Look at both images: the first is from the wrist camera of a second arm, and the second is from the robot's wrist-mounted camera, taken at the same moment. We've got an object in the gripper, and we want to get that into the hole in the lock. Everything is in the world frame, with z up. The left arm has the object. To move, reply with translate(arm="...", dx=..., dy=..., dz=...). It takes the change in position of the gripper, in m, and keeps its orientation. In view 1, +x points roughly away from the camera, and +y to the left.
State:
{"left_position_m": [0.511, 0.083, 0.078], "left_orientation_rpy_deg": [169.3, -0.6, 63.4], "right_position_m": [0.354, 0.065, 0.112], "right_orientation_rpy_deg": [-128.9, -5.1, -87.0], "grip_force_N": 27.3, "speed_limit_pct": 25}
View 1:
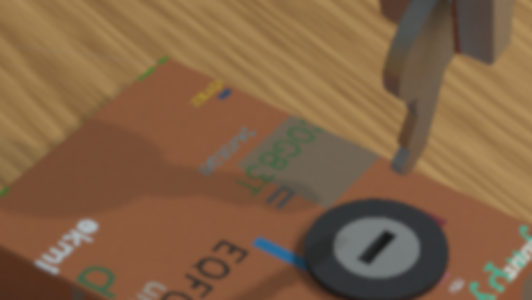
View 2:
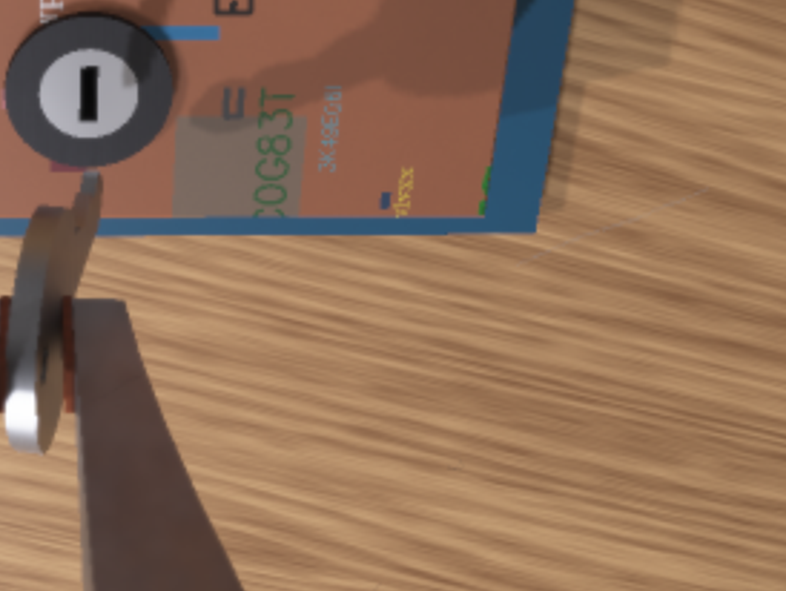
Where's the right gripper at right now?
[0.354, 0.065, 0.112]
